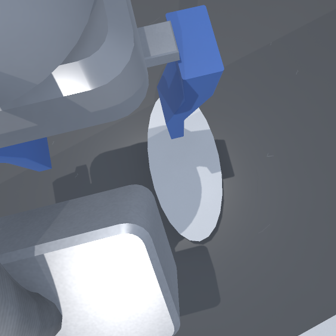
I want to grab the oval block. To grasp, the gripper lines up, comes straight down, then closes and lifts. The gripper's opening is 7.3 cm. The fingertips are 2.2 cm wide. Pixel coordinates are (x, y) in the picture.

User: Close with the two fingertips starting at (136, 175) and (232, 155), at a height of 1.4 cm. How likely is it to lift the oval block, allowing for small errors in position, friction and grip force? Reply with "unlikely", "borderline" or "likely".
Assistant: likely
